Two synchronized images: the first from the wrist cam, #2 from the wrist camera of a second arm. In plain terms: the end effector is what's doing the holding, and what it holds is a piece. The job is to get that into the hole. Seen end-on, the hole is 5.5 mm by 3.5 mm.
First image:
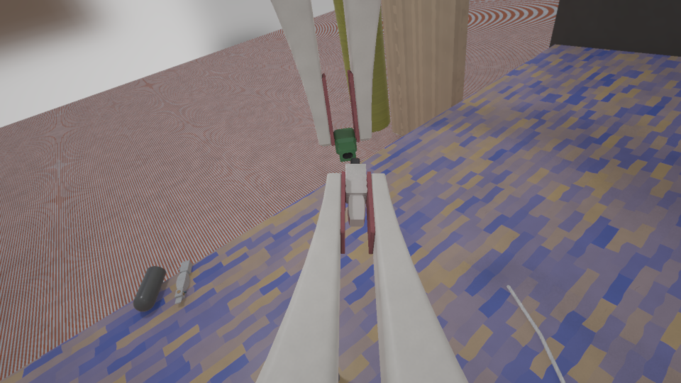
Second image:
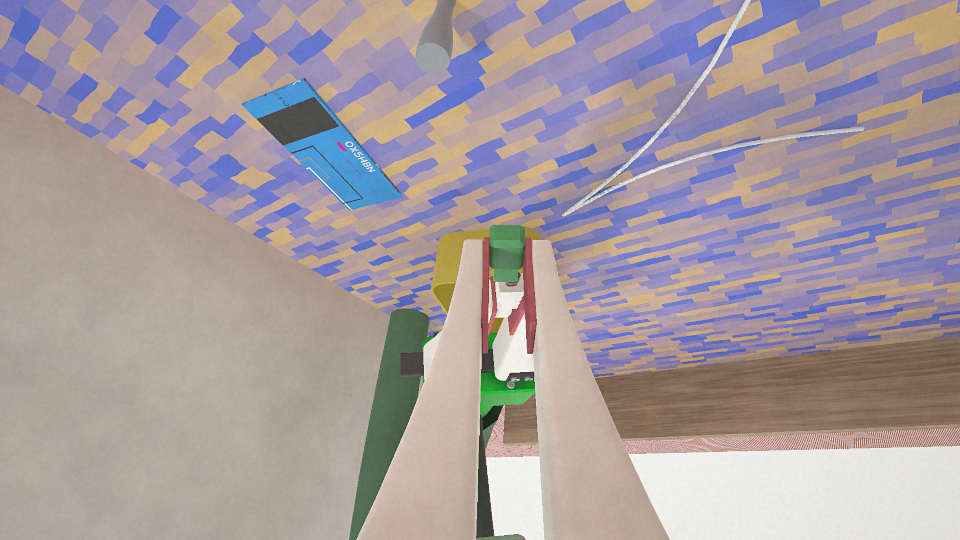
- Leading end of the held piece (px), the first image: [355, 159]
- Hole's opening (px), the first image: [347, 155]
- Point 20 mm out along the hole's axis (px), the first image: [351, 177]
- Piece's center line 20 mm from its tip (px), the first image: [355, 187]
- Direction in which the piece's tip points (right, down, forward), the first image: [0.02, -0.72, 0.70]
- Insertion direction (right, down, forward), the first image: [-0.07, -0.59, 0.80]
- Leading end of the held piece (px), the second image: [514, 274]
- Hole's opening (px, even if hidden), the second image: [505, 274]
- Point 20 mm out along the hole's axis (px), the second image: [503, 302]
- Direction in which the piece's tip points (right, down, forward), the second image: [0.09, -0.43, -0.90]
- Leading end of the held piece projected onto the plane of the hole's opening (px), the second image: [514, 271]
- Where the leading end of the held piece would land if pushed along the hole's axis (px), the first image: [354, 157]

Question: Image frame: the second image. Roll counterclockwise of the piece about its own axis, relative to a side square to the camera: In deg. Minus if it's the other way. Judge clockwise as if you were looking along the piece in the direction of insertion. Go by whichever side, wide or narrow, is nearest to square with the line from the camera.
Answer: -25

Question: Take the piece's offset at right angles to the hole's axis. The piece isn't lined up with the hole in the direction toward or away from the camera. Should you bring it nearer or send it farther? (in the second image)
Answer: Nearer

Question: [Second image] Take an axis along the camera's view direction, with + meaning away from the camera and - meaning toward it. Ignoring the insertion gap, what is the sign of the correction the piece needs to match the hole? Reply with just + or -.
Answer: -

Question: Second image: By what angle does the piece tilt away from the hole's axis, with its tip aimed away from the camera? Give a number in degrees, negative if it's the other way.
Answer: -8

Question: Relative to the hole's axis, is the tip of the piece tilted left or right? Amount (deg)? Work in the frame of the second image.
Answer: 7° right

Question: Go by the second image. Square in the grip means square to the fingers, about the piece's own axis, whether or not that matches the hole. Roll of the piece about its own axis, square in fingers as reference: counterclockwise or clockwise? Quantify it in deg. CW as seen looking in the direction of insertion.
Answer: 0°
